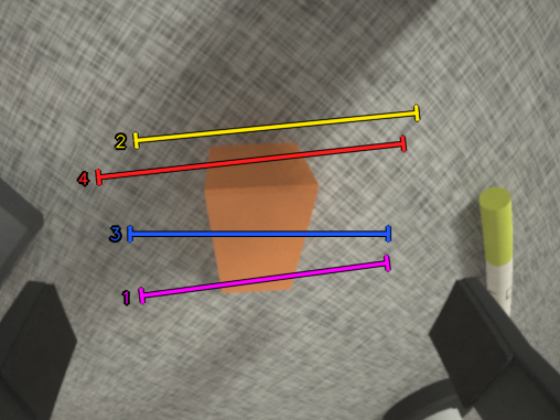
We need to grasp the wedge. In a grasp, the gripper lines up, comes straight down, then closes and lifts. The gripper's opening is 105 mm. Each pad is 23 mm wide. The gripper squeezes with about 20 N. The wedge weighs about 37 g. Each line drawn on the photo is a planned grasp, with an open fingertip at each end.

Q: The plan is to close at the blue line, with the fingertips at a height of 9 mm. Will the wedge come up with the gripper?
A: Yes
